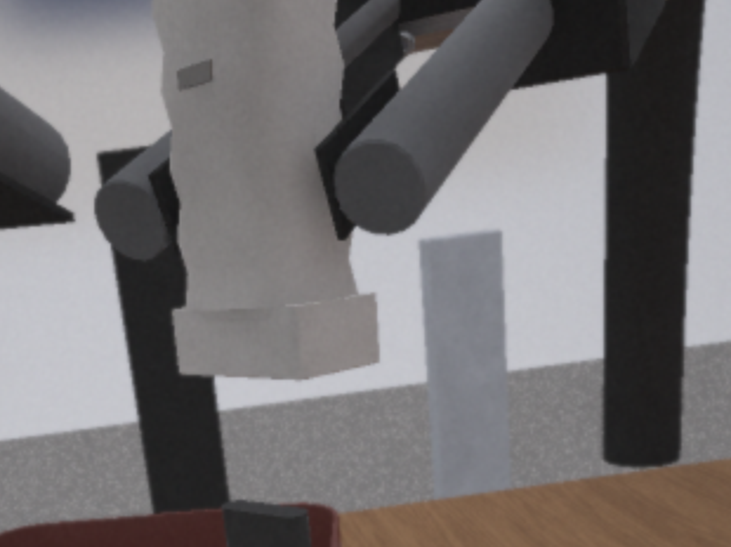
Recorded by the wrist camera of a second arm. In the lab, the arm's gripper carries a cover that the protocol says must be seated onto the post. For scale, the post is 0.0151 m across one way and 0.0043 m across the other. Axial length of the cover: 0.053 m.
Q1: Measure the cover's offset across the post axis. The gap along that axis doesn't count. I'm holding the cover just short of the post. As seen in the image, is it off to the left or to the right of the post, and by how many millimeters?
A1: To the right, 4.2 mm

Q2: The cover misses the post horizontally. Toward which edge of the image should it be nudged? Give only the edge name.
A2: left

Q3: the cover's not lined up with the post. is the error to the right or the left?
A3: to the right

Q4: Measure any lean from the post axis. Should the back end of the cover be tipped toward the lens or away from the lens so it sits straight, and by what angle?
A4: Toward the lens, 2°

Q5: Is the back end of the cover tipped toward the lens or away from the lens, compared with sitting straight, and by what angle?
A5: Away from the lens, 2°

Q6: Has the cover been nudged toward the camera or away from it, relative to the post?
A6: Away from it

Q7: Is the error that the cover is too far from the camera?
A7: Yes
